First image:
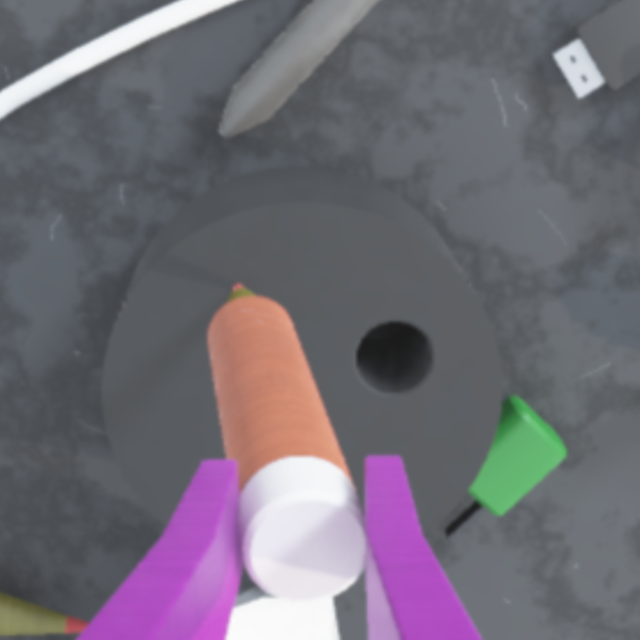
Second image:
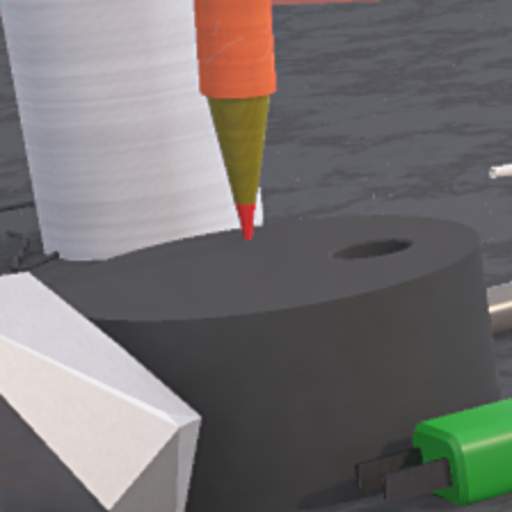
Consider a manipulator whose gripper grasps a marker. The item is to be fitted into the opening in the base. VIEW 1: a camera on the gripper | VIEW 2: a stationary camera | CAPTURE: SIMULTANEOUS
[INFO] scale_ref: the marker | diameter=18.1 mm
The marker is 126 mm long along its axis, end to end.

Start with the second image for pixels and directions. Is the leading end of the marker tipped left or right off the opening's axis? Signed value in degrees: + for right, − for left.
-5
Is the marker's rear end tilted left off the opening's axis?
No
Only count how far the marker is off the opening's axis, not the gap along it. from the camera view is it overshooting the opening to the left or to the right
to the left
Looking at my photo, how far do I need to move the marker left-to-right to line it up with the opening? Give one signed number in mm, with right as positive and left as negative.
+28.4 mm
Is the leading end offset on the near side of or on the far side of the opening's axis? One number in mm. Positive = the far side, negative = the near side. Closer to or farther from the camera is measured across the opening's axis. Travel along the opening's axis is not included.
+31.2
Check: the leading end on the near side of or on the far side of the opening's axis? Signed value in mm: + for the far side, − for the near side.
+31.2
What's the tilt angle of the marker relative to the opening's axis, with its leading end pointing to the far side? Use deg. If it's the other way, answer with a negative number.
+2
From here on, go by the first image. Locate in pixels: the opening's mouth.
(394, 358)
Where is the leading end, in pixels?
(237, 287)
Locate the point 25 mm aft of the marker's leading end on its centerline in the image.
(246, 320)
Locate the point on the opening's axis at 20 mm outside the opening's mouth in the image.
(403, 388)
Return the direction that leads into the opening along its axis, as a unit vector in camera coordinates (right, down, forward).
[-0.08, -0.30, 0.95]
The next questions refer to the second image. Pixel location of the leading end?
(247, 238)
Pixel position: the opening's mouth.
(370, 248)
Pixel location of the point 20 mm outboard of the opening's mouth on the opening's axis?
(358, 164)
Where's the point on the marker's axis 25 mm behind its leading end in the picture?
(240, 136)
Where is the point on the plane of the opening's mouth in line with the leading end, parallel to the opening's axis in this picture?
(247, 239)
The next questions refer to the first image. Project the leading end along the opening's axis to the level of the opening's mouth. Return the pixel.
(237, 287)
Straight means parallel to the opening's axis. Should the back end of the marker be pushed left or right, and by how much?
Left, 6°
